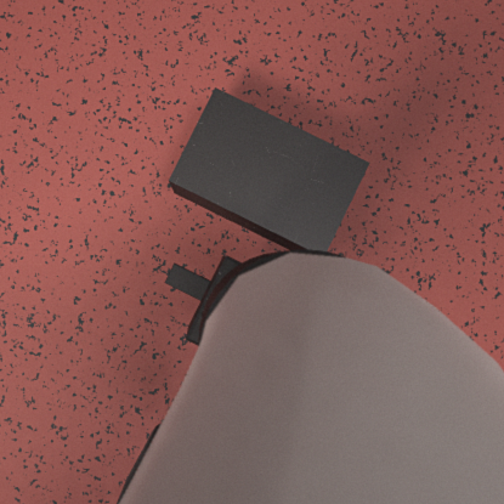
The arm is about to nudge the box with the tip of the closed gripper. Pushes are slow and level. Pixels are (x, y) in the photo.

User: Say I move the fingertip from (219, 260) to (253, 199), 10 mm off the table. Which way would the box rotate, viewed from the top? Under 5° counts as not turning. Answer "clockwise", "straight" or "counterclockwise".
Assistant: straight
